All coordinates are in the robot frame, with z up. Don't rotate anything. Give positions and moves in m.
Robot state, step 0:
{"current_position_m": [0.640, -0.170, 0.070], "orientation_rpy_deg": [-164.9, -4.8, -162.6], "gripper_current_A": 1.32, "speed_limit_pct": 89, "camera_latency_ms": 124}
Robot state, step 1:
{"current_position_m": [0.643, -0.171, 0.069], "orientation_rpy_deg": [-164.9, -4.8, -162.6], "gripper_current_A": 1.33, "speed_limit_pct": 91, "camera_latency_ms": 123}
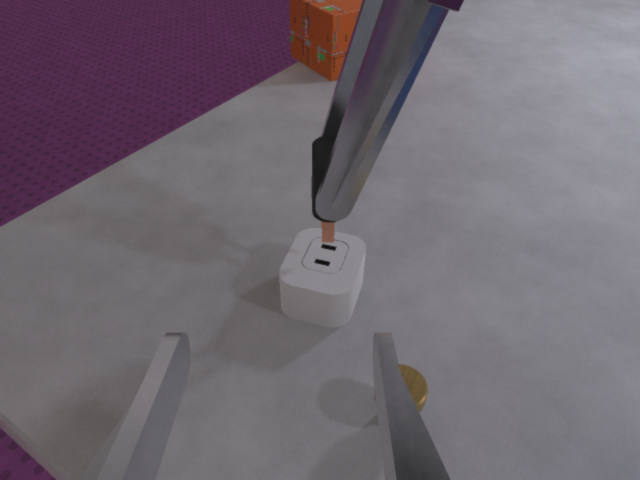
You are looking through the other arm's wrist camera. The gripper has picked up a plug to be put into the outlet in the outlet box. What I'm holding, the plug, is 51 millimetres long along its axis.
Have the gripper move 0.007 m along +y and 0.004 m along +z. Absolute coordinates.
[0.643, -0.164, 0.073]
